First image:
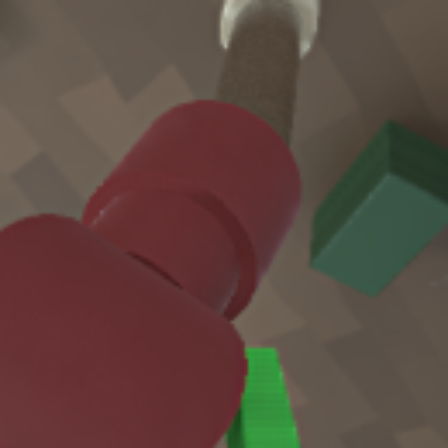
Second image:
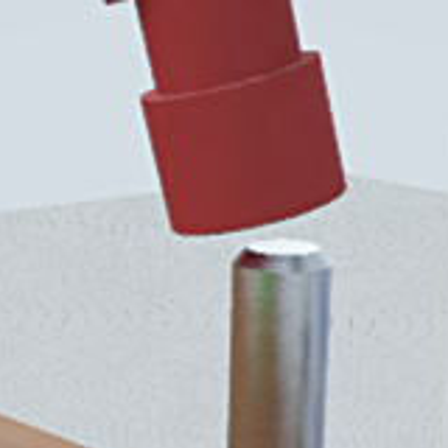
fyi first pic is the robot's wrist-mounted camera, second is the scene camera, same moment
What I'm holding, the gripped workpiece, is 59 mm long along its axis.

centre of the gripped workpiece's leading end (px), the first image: (216, 183)
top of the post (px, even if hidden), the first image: (235, 206)
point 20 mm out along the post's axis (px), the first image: (219, 294)
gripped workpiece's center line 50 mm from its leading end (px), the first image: (43, 433)
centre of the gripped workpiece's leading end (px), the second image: (258, 209)
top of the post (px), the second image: (282, 246)
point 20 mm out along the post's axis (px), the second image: (288, 89)
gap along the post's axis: 4 mm
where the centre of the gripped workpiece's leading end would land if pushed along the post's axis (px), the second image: (257, 237)
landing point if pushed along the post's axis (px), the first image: (219, 168)
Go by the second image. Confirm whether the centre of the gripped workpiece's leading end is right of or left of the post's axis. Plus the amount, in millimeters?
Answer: left, 3 mm
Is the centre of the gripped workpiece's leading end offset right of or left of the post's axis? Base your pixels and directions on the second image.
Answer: left
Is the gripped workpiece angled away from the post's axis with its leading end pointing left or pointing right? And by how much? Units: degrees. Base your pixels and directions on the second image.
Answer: right, 14°
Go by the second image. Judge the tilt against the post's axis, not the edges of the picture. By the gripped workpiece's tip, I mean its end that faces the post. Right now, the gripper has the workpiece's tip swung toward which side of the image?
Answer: Right
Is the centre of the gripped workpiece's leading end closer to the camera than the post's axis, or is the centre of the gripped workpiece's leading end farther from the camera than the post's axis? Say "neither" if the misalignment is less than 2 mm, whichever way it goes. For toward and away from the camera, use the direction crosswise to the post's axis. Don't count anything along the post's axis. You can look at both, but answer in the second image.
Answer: farther
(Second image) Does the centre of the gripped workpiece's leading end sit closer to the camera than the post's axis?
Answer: no
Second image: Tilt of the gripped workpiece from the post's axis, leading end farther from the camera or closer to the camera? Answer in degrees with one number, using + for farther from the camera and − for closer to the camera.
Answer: 1
